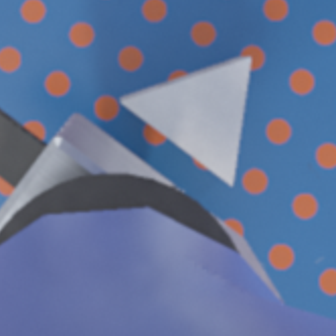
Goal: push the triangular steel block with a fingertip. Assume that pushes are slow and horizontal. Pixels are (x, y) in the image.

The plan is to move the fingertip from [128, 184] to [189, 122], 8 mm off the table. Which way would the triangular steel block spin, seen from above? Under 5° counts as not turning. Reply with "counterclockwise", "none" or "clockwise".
none
